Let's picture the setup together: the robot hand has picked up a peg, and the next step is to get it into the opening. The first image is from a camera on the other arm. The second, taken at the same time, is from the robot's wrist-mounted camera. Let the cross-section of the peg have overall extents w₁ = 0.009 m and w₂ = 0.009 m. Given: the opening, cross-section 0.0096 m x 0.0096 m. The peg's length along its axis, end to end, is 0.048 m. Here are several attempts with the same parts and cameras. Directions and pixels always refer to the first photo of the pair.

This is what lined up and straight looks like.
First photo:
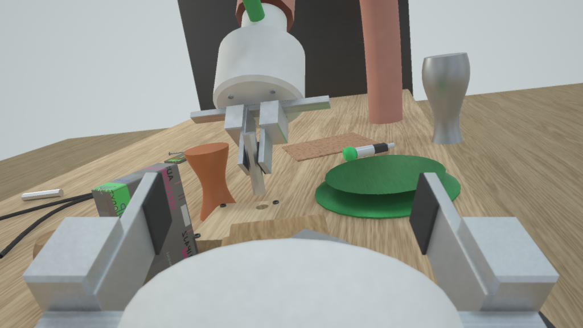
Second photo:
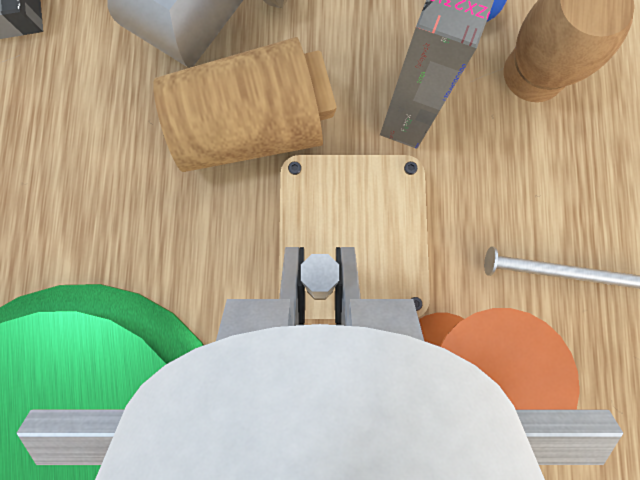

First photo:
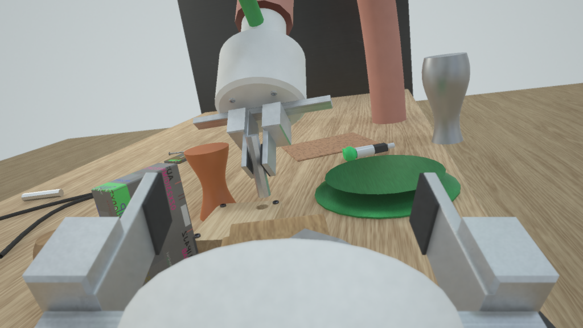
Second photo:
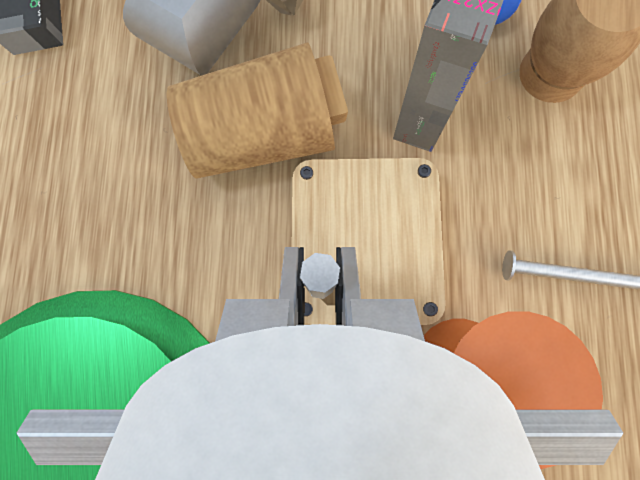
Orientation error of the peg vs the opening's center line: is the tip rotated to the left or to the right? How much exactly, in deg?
Right, 2.1°

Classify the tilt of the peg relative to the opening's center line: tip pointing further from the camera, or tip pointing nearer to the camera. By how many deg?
Nearer, 2.1°

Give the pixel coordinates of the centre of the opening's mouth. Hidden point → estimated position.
x=262, y=207

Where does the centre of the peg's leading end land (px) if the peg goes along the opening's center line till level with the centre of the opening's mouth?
x=266, y=207

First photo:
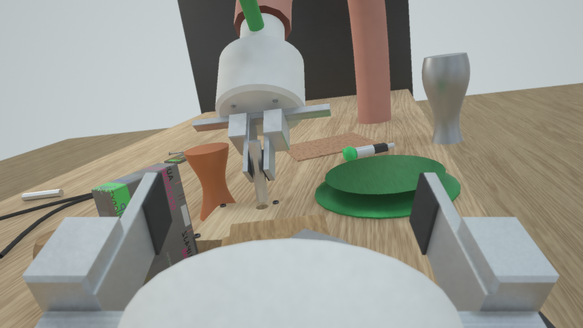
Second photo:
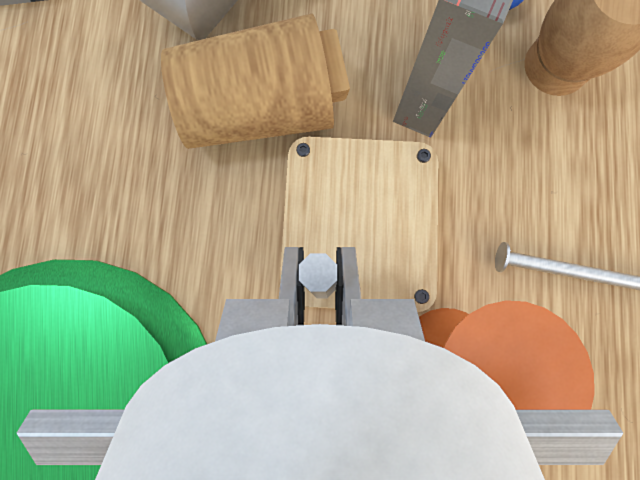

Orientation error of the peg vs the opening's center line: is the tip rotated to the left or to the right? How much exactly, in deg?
Left, 1.3°

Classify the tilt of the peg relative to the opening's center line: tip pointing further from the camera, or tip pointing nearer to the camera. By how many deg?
Further, 0.4°

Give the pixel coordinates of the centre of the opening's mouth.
x=262, y=207

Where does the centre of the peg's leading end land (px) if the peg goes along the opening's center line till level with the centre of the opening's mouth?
x=263, y=204

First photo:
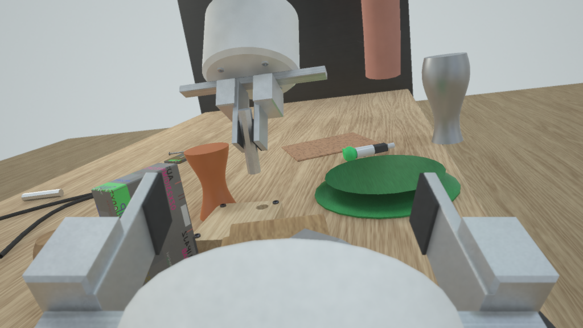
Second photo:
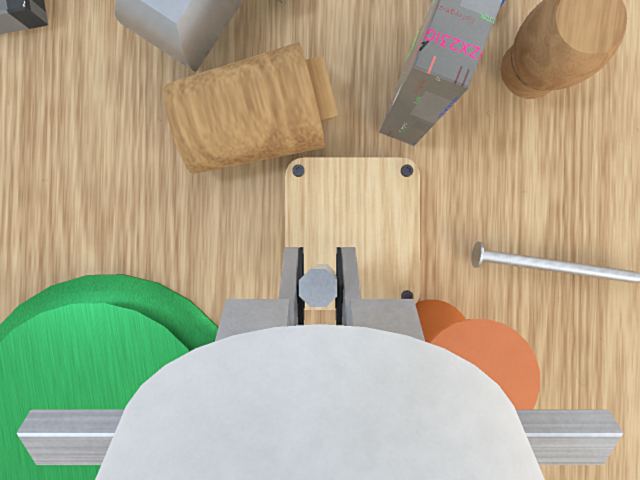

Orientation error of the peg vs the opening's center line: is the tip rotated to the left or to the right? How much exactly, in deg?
Left, 1.1°

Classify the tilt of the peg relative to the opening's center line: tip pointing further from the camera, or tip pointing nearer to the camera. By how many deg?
Further, 1.3°

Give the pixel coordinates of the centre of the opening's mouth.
x=262, y=207

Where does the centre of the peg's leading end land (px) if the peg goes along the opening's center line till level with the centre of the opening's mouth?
x=261, y=208

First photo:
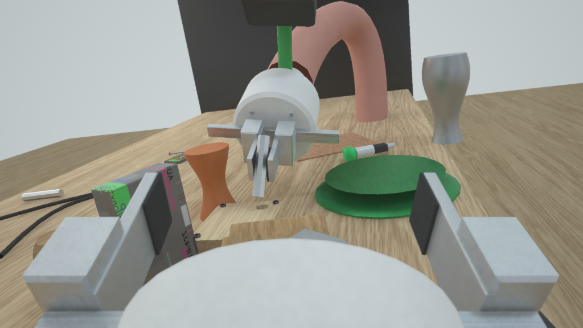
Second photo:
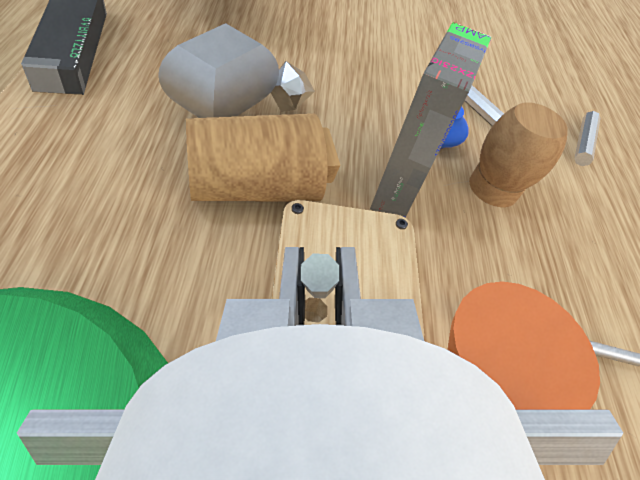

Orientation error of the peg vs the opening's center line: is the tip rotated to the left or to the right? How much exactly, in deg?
Left, 15.6°

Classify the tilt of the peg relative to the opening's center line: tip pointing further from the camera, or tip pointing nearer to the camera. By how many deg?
Nearer, 24.7°

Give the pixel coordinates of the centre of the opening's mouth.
x=262, y=207

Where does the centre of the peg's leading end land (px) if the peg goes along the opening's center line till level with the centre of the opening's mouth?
x=260, y=209

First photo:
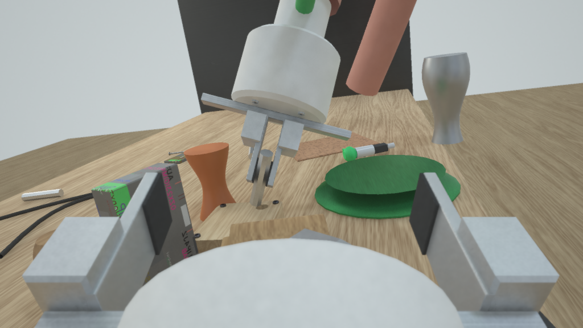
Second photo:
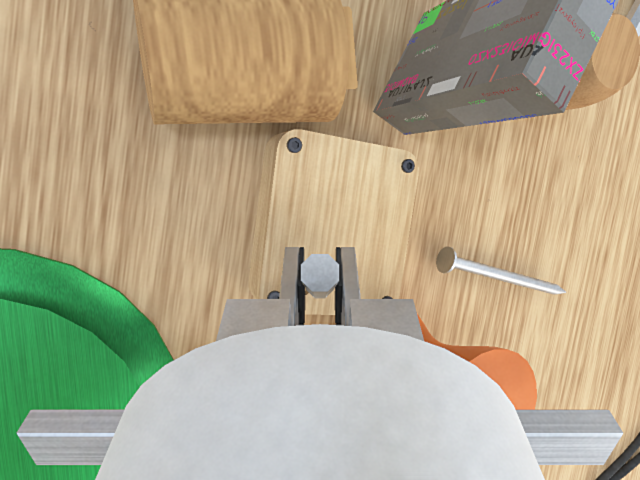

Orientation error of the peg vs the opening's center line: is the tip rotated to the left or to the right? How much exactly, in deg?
Left, 17.3°

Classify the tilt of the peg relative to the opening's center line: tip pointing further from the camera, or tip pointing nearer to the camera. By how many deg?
Further, 22.6°

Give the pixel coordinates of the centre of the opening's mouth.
x=262, y=207

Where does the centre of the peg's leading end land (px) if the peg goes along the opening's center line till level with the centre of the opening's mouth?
x=256, y=207
